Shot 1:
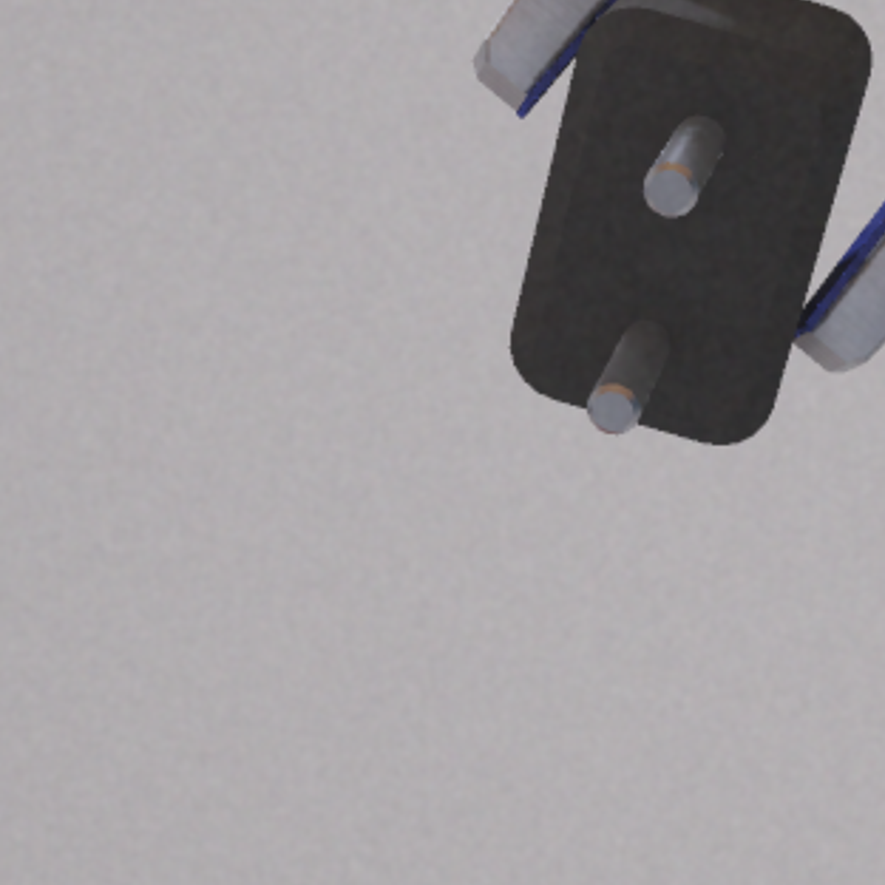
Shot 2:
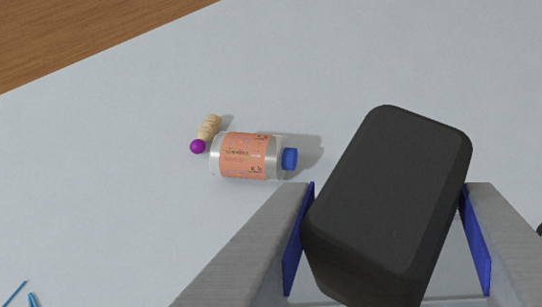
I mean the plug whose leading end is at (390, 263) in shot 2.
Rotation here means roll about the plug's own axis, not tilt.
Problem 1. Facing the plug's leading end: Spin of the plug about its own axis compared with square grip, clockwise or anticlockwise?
Anticlockwise

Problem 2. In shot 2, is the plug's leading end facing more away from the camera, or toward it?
Away

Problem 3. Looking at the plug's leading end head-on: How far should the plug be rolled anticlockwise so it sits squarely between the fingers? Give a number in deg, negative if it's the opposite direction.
-25
